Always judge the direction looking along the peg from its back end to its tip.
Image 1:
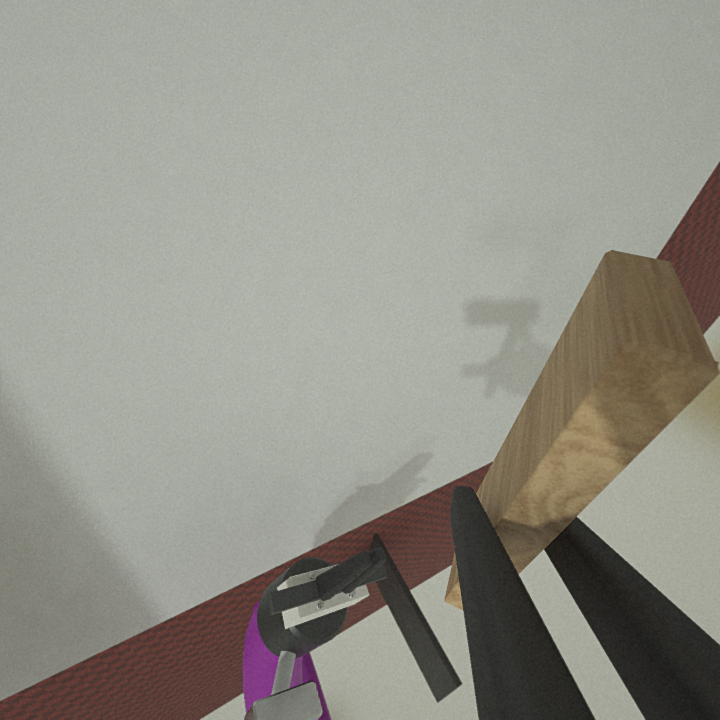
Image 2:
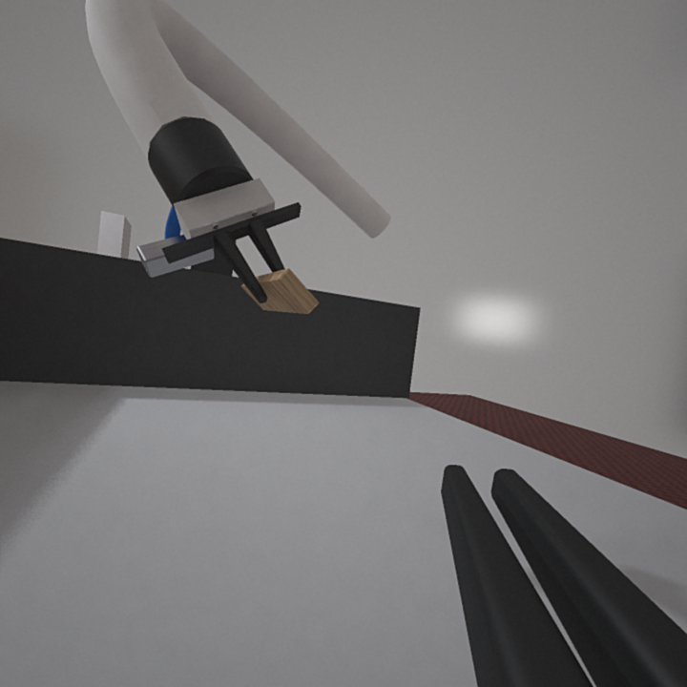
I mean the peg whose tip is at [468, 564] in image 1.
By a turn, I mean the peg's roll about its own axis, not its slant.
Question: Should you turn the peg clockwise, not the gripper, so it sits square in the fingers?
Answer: No

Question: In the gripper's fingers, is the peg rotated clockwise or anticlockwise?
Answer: Clockwise
